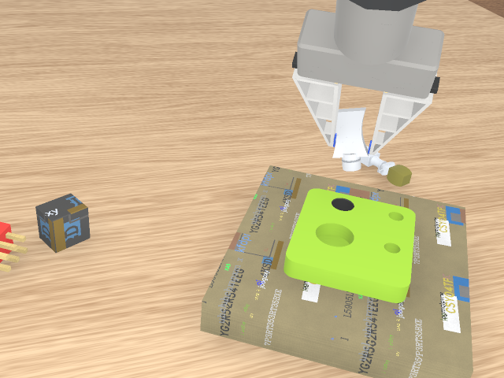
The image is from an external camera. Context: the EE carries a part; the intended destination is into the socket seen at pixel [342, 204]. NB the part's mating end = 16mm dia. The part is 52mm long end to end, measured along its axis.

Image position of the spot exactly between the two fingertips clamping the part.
(351, 147)

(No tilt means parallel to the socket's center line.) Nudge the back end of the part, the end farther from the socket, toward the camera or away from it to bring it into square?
Toward the camera

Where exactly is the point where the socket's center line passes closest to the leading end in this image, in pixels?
(348, 178)

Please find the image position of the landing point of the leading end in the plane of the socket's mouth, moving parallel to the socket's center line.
(346, 193)

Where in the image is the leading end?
(351, 168)

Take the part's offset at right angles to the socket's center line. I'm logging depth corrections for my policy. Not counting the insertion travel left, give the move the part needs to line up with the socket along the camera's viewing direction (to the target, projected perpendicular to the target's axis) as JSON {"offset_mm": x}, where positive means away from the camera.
{"offset_mm": -18}

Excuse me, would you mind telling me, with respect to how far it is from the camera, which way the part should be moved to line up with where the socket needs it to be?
Nearer the camera

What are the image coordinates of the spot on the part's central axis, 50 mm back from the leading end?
(347, 111)

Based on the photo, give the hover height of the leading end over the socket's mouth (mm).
26 mm

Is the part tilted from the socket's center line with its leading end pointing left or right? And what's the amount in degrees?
Right, 15°

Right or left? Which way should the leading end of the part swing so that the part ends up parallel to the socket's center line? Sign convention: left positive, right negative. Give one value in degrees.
15
